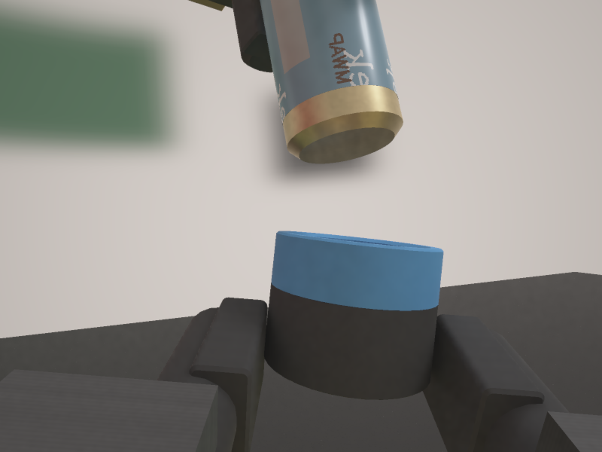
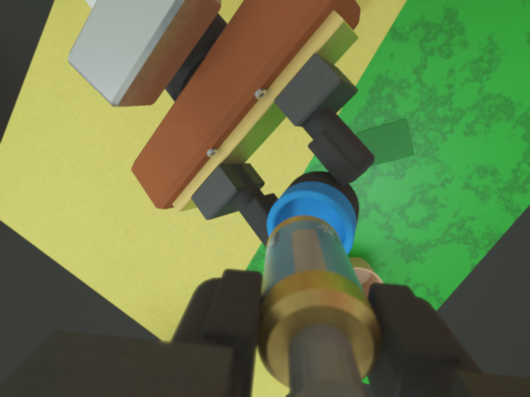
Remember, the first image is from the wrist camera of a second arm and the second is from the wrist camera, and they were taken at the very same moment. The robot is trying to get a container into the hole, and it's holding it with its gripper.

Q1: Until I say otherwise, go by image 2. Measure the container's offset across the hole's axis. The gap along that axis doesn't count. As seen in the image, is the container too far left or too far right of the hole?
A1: Too far right
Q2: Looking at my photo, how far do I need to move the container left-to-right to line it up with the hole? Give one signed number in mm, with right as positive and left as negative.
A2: -0.8 mm
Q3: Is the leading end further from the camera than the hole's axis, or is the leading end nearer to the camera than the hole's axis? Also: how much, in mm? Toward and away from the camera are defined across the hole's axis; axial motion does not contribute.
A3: nearer, 4.2 mm
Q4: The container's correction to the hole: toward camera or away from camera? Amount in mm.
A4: Away from camera, 4.2 mm.
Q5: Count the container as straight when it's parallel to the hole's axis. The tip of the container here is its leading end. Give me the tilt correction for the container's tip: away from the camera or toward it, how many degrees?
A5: Toward the camera, 12.3°
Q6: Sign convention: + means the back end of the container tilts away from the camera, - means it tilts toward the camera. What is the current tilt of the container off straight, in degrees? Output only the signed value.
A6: -12.3
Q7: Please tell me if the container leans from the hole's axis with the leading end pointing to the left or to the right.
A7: left
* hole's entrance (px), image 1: (357, 239)
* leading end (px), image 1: (346, 147)
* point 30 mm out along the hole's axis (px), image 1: (373, 88)
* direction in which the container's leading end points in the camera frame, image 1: [0.18, 0.97, -0.13]
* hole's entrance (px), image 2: (308, 232)
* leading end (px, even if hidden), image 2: (303, 248)
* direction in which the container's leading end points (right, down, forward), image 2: [0.05, -0.25, 0.97]
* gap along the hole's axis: 17.6 mm
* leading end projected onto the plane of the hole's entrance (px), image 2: (314, 223)
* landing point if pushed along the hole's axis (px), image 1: (336, 237)
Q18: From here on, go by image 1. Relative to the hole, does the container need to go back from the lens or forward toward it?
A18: Back from the lens, 1.4 mm.
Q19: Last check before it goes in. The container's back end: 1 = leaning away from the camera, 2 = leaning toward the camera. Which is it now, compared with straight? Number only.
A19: 1
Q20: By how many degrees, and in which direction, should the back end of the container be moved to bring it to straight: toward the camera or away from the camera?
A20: 5.7°, toward the camera
